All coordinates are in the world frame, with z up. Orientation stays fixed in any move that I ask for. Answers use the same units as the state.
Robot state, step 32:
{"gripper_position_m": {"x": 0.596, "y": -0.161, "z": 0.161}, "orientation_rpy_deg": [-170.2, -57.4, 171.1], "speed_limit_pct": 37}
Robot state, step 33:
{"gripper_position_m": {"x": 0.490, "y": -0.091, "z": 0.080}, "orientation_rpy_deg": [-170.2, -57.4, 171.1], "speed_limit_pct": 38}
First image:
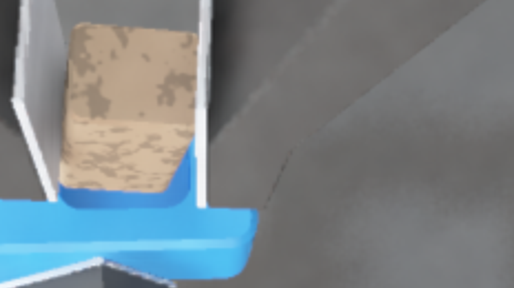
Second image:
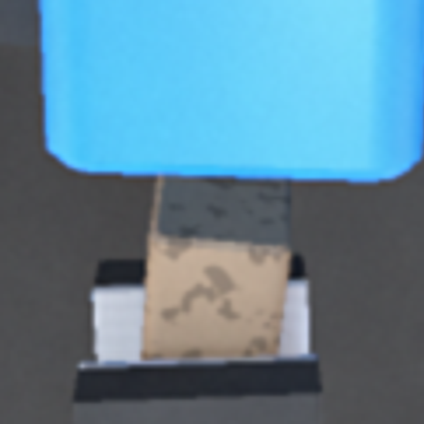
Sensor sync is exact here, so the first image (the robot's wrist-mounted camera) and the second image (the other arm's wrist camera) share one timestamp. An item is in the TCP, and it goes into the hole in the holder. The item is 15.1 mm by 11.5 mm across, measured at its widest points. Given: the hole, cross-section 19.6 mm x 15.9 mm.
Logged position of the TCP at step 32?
{"x": 0.596, "y": -0.161, "z": 0.161}
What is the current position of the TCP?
{"x": 0.490, "y": -0.091, "z": 0.080}
